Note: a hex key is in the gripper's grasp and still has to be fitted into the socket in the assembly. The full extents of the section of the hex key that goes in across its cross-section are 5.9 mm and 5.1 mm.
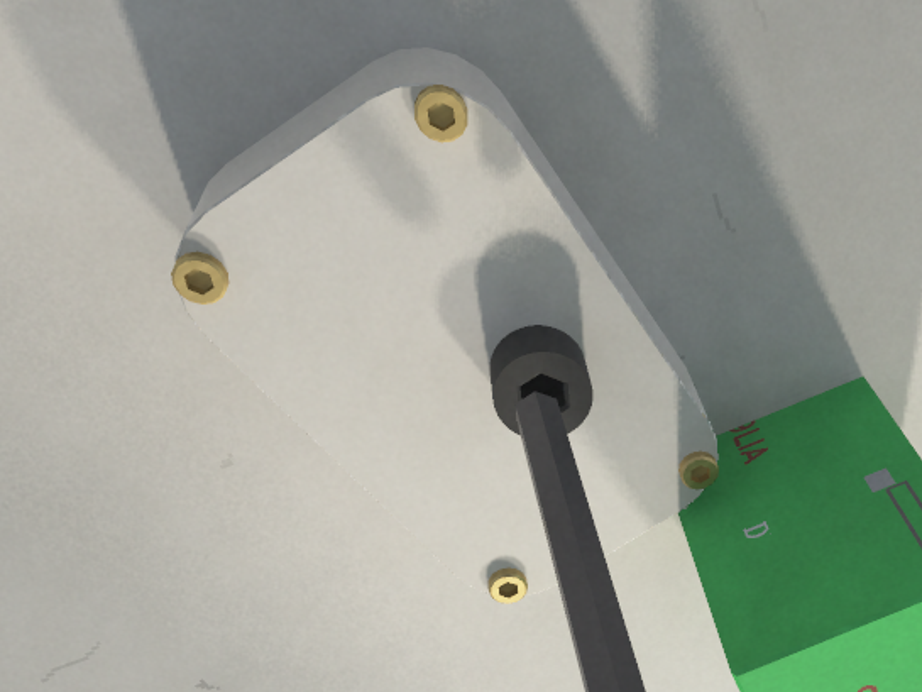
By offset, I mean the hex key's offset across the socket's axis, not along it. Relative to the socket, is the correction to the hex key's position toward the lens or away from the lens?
Away from the lens

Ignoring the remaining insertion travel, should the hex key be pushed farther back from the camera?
Yes.

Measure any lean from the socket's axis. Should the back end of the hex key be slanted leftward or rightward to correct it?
It should be slanted leftward.

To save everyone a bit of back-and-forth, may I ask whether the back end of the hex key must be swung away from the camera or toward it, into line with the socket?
Toward

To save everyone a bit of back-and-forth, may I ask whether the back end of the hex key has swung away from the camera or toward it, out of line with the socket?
Away

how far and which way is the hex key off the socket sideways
1 mm left

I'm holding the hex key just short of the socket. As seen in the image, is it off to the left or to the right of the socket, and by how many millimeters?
To the left, 1 mm
